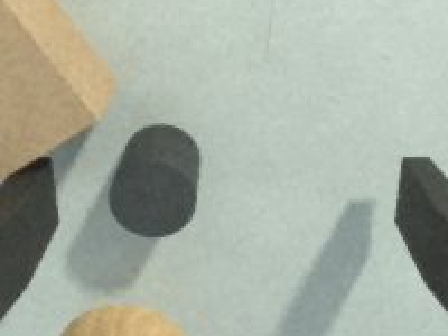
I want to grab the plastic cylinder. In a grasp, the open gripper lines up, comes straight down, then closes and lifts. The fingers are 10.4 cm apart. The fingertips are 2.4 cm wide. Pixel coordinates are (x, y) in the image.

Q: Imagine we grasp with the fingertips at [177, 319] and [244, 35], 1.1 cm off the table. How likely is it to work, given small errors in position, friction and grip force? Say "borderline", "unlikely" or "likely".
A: borderline
